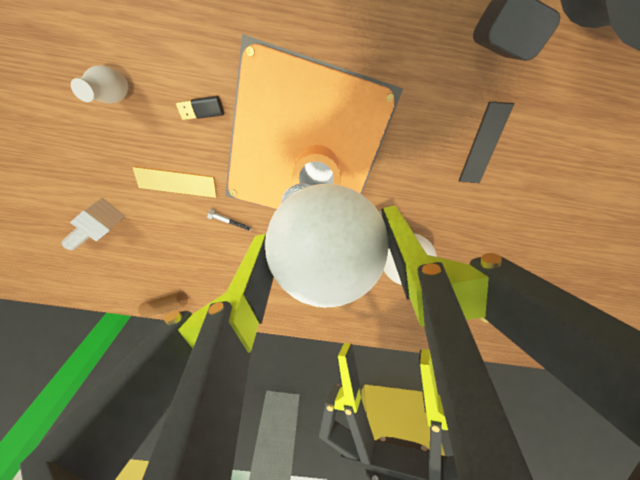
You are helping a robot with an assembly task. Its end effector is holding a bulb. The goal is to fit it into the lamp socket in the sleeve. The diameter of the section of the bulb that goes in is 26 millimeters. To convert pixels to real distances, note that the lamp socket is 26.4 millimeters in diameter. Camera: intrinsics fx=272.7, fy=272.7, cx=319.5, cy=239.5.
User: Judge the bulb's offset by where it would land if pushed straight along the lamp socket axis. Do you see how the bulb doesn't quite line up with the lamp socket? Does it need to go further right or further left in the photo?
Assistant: It needs to go further right.
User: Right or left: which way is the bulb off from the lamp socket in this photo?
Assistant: It's off to the left.
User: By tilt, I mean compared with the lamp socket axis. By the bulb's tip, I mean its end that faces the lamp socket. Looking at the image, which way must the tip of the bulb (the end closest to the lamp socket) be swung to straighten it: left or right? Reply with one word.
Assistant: right
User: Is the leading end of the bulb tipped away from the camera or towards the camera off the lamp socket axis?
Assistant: away
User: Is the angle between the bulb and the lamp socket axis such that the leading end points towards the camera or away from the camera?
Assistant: away
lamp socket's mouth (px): (316, 179)
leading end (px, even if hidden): (301, 203)
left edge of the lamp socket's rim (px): (298, 176)
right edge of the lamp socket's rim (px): (333, 181)
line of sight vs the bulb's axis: 22°
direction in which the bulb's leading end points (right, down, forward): [-0.25, -0.43, 0.86]
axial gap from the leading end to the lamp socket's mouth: 45.4 mm
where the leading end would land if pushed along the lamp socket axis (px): (306, 177)
